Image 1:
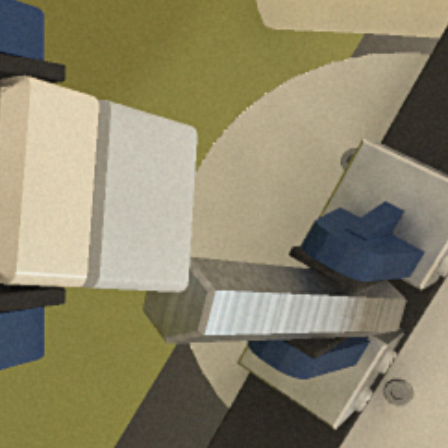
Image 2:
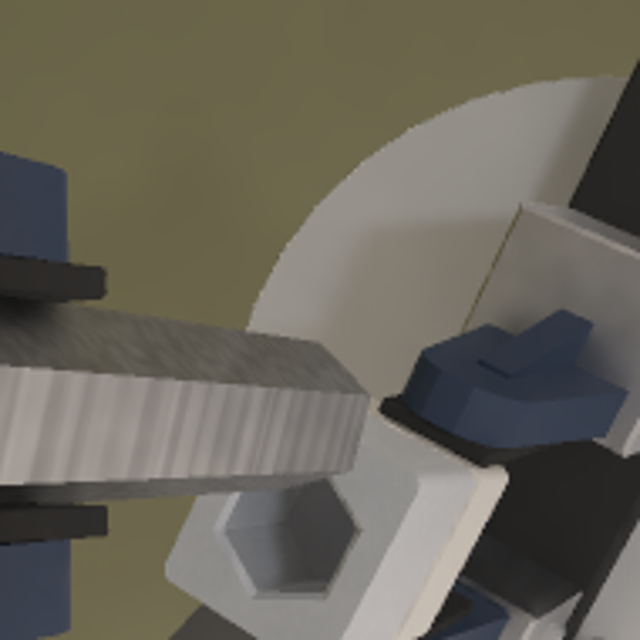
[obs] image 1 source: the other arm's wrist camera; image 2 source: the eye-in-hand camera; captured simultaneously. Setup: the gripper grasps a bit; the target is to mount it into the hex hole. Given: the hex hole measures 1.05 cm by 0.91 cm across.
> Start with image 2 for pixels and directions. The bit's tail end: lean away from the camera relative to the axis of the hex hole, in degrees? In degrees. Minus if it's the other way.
+1

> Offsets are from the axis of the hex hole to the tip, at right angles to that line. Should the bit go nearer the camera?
No

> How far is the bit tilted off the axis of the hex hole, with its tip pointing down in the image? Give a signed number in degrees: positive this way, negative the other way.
0

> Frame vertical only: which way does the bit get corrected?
Toward the bottom

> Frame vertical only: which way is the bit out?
Toward the top

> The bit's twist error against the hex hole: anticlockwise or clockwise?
The twist error is anticlockwise.

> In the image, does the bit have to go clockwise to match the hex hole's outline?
Yes.
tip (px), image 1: [174, 300]
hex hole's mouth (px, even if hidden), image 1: [133, 208]
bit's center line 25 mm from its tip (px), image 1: [285, 303]
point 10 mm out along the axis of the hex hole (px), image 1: [189, 217]
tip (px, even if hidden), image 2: [305, 416]
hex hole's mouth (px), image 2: [285, 529]
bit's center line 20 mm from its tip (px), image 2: [154, 410]
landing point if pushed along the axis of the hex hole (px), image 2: [347, 418]
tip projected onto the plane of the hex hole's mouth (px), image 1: [130, 298]
